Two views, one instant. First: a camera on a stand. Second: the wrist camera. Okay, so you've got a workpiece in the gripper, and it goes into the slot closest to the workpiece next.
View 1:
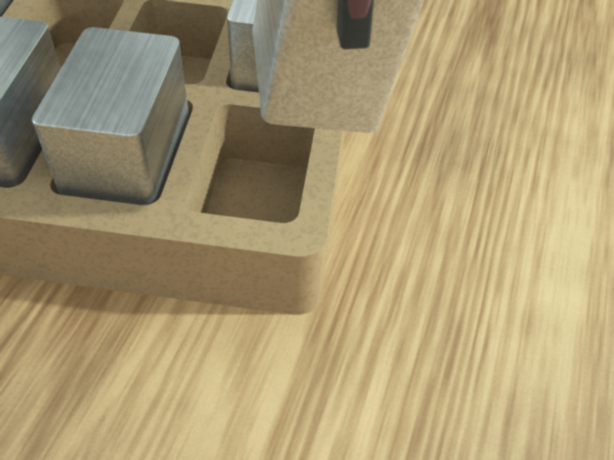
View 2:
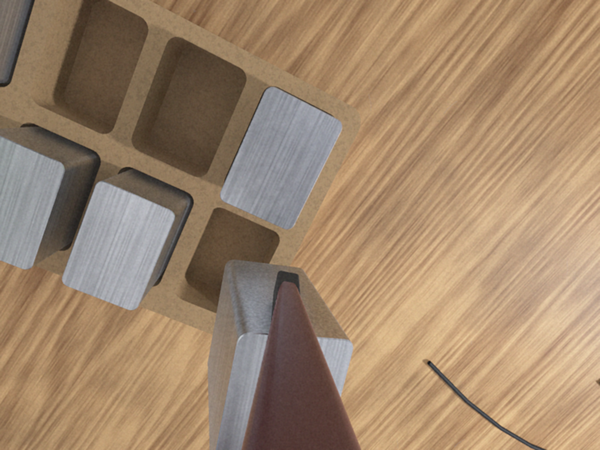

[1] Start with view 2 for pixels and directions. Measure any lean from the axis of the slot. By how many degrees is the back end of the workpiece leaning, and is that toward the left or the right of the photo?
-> 10°, toward the right.
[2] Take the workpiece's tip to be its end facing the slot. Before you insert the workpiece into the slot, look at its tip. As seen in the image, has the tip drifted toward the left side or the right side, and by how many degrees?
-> The left side, 10 degrees
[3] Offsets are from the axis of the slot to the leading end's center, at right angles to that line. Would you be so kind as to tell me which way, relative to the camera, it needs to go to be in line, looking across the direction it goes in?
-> Toward the camera
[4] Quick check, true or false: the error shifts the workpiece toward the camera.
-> False
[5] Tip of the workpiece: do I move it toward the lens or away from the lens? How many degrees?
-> Toward the lens, 3°
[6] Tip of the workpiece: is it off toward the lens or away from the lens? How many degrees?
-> Away from the lens, 3°
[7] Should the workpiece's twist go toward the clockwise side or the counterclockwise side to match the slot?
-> clockwise
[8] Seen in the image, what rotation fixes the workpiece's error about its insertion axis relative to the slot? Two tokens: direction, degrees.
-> clockwise 14
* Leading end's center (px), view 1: (311, 76)
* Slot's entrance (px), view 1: (254, 159)
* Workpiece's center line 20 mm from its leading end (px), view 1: (326, 17)
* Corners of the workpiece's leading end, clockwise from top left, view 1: (251, 24), (352, 37), (379, 134), (261, 124)
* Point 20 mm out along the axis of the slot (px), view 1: (253, 116)
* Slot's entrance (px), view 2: (227, 266)
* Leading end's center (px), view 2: (256, 318)
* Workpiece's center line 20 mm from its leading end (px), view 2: (262, 343)
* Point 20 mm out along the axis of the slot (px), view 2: (222, 282)
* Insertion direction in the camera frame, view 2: [-0.05, -0.27, 0.96]
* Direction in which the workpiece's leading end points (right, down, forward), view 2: [-0.23, -0.25, 0.94]
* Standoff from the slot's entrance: 39.5 mm
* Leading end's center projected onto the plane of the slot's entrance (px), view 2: (259, 281)
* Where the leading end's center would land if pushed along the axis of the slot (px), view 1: (306, 166)
